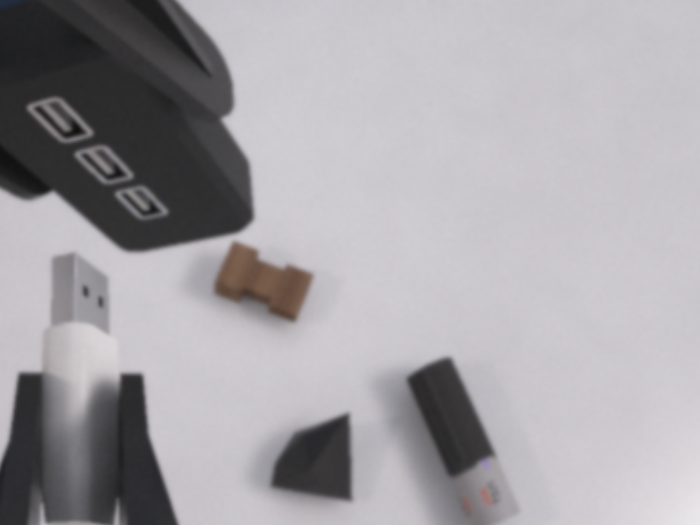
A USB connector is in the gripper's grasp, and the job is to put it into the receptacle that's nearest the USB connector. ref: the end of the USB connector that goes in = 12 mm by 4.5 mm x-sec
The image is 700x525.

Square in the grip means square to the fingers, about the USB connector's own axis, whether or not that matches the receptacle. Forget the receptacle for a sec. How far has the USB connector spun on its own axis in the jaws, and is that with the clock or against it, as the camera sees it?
27.6 degrees against the clock
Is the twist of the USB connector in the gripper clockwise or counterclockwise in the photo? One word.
counterclockwise
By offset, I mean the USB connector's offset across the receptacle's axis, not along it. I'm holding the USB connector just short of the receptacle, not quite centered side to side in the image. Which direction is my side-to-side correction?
Leftward.
